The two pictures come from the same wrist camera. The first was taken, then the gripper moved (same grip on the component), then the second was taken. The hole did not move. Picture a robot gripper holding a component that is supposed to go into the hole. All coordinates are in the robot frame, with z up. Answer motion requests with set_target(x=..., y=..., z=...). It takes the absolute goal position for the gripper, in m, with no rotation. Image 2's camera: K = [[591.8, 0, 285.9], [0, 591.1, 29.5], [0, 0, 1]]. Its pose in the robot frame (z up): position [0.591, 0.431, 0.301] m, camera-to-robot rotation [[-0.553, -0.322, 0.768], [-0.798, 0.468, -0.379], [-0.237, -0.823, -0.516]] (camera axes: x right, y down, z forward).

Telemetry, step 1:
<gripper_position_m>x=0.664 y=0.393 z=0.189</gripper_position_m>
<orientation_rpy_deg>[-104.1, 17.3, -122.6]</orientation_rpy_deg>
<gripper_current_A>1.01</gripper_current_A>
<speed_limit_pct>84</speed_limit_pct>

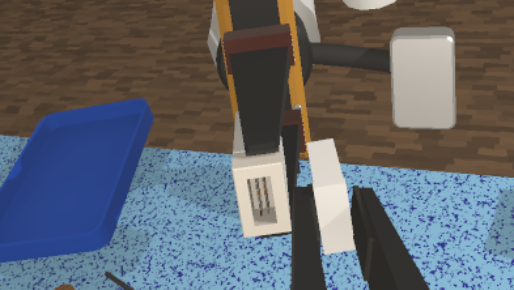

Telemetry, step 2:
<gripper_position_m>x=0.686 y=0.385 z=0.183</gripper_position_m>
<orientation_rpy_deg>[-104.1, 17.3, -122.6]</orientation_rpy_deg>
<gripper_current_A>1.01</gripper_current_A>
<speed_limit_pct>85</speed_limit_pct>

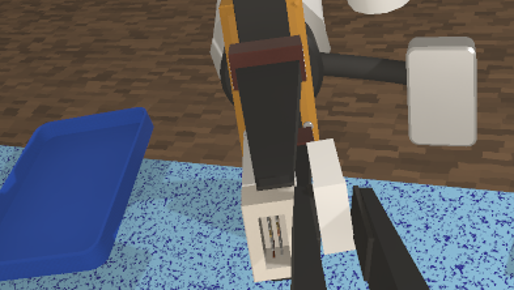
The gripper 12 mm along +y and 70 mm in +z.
set_target(x=0.686, y=0.397, z=0.253)

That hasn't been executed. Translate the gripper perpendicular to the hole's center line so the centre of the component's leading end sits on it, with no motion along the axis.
set_target(x=0.691, y=0.405, z=0.163)

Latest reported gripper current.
1.01 A

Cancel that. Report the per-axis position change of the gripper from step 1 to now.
x=0.022 y=-0.008 z=-0.006

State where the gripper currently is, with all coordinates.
x=0.686 y=0.385 z=0.183
